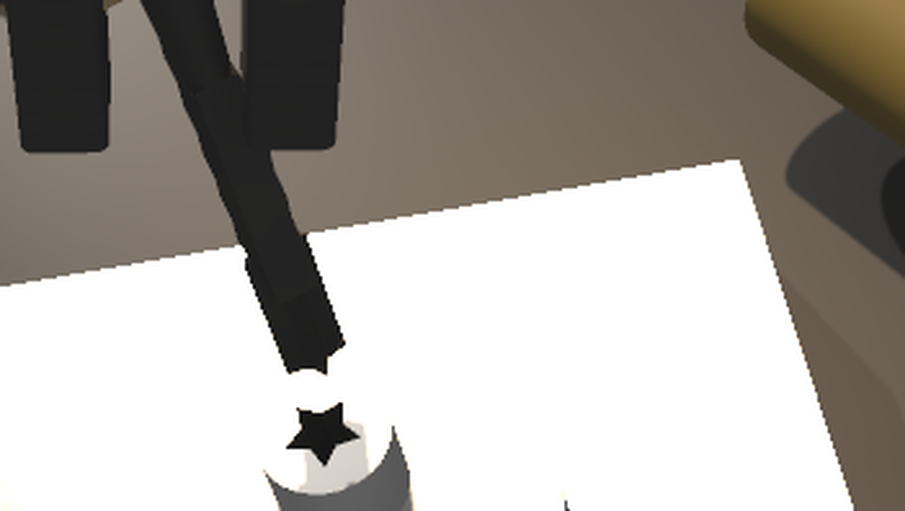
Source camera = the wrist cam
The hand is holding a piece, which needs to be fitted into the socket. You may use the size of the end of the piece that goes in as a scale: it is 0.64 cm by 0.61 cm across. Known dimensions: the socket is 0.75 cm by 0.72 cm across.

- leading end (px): (312, 352)
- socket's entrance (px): (322, 432)
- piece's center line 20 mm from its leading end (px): (261, 220)
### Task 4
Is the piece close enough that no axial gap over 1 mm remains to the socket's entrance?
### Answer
no
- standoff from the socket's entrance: 6.7 mm
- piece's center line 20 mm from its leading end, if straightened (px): (261, 220)
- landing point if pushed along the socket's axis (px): (328, 393)
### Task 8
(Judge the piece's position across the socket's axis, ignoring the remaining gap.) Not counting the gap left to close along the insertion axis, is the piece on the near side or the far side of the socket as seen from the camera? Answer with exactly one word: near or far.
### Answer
far
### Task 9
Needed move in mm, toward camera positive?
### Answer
3.9 mm
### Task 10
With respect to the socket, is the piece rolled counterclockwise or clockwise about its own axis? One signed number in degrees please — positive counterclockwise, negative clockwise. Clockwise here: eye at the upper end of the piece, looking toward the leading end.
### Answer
+22.4
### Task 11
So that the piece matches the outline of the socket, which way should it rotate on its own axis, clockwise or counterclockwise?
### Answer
clockwise
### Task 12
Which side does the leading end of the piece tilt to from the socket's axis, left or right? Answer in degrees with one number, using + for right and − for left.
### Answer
0.0
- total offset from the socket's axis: 4.4 mm
